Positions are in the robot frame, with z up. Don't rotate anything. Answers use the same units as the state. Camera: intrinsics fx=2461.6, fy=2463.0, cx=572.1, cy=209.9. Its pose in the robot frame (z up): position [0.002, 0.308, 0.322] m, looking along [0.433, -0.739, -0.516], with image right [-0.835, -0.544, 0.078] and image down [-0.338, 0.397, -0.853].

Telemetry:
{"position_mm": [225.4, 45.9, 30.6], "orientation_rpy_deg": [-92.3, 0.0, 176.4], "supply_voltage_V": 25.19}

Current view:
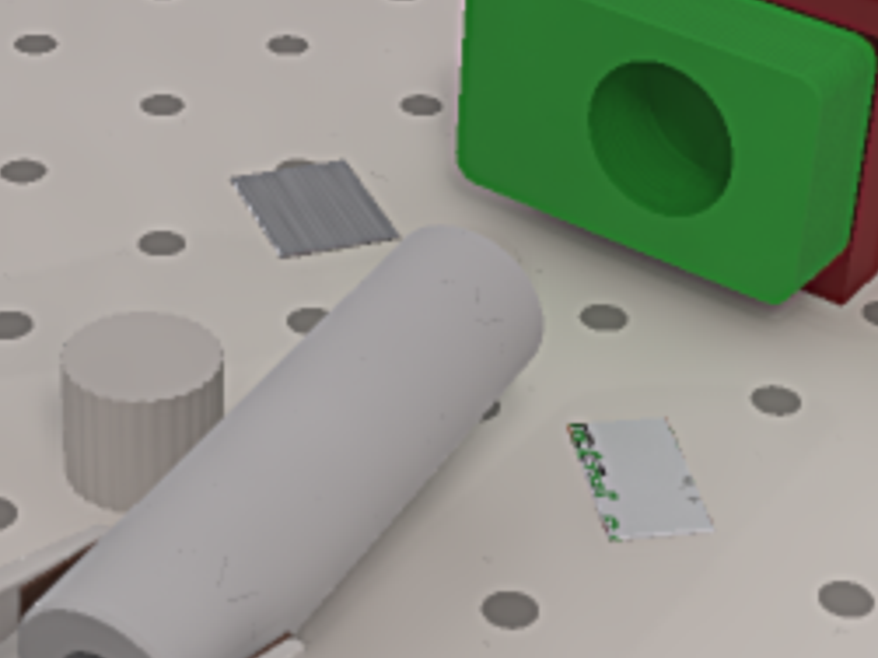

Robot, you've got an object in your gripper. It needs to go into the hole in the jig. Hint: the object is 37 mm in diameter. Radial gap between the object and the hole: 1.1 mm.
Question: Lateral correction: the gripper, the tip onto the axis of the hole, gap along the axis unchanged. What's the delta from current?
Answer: [0.0, 0.0, 5.5]
